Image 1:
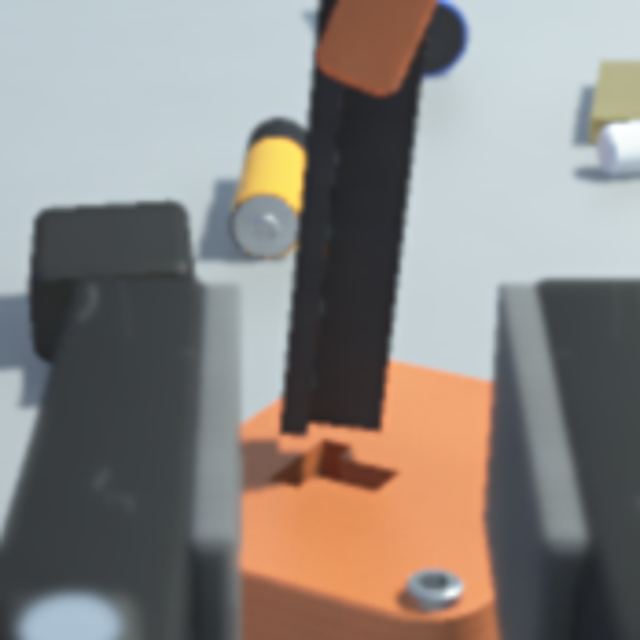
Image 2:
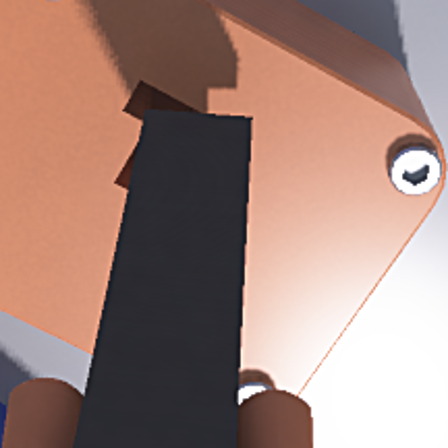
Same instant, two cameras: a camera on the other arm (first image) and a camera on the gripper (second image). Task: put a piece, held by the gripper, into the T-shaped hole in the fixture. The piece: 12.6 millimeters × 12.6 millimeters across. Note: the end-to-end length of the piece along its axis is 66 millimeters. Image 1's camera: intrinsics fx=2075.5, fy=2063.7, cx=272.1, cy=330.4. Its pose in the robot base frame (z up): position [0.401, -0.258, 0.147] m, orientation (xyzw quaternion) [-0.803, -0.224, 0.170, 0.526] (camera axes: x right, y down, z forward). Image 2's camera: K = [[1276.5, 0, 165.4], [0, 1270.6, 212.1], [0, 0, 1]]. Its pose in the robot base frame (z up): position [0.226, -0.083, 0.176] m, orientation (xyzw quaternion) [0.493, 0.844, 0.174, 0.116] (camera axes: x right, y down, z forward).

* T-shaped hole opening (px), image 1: (341, 470)
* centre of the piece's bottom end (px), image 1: (332, 417)
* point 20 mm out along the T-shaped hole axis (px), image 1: (337, 324)
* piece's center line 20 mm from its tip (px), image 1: (347, 276)
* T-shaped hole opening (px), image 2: (162, 150)
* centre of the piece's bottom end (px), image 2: (196, 158)
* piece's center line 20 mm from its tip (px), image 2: (184, 247)
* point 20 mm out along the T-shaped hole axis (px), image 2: (157, 216)
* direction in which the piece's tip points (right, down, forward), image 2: [0.08, -0.51, 0.85]
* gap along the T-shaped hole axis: 5.4 mm
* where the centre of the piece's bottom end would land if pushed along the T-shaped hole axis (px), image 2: (196, 142)
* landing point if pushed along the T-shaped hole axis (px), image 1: (333, 455)
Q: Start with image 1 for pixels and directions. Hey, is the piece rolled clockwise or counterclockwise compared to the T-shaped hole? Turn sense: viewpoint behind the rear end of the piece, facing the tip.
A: counterclockwise
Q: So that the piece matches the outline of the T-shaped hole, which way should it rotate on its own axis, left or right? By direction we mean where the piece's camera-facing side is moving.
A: left
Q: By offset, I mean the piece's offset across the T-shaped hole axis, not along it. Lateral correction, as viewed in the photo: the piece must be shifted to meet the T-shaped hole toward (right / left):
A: Right
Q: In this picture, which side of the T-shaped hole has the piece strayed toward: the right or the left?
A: It has strayed toward the left.
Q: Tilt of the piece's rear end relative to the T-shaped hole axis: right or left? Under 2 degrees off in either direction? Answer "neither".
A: right
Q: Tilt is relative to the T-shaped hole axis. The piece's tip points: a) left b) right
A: a
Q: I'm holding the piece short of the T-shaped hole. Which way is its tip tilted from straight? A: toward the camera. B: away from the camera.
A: B
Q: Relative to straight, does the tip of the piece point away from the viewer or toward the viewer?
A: away
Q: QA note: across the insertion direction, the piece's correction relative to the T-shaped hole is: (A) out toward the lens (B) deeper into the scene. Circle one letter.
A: A
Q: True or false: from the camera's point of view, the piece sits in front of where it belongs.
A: False
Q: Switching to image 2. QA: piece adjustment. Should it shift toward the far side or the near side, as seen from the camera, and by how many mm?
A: Far side, 1.3 mm
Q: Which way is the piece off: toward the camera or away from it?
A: Toward the camera, 1.3 mm.
